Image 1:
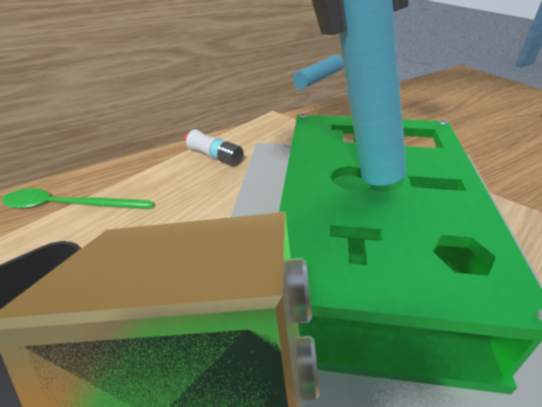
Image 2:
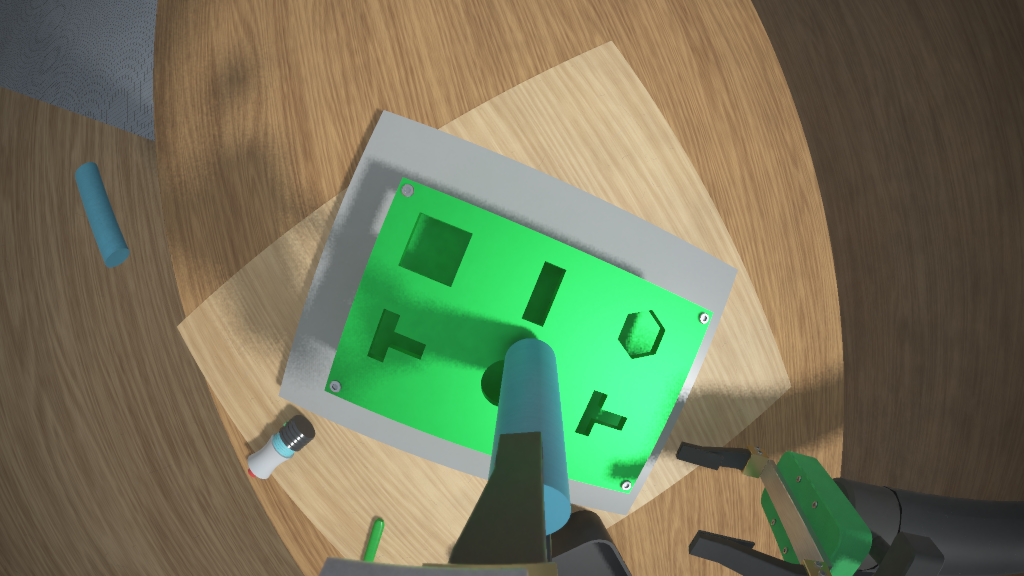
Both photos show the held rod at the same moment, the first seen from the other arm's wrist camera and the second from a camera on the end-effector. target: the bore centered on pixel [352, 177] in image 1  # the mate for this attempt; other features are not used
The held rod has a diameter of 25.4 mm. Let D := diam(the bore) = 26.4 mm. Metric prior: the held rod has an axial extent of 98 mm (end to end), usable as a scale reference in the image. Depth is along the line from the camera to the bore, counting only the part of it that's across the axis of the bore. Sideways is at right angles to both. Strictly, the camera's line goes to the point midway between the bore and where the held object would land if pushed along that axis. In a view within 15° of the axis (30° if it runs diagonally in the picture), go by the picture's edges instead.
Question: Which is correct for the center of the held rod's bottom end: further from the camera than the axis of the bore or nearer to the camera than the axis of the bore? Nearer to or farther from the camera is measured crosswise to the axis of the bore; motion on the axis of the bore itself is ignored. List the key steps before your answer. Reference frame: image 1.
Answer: Image 1: leading end at (383, 173), bore at (352, 177)
Image 2: leading end at (530, 361), bore at (506, 384)
Let g be the gap along the axis, d the offset away from image 1's camera, and s the offset to the right in image 1
s ≈ 17.7 mm
In image 1 it looks 5.0 mm out along the axis: 0.83 g + 0.55 d - 0.03 s = 5.0
In image 2 it looks -7.4 mm out along the axis: 0.31 g - 0.7 d - 0.65 s = -7.4
Solving: g = 8.2 mm, d = -2.3 mm
Answer: Nearer
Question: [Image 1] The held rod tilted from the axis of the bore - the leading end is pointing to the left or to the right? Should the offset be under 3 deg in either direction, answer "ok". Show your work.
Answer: Leading end at (383, 173)
50 mm back along its center line: (373, 91)
If it were straight, that would be at (401, 90)
The difference has a component of 27.5 px to the left
At about 2.03 px/mm, that's 27.5 / 2.03 = 13.5 mm
Its rear end leans asin(13.5 / 50) = 16° that way, so its leading end points to the right
Answer: Right
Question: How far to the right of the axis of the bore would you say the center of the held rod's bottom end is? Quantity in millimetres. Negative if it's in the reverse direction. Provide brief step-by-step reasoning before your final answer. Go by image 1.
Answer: Leading end at (383, 173), bore at (352, 177)
Gap along the axis ≈ 8.1 mm
Pushed straight in, it lands at (381, 184)
Its miss has a component of 29.8 px to the right
Scale that way ≈ 1.68 px/mm
Offset = 29.8 / 1.68 = 17.7 mm
Answer: 17.7
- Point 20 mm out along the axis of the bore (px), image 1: (356, 149)
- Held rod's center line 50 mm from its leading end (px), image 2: (529, 420)
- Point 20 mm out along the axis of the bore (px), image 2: (509, 396)
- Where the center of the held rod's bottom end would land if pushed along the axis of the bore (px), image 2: (528, 357)
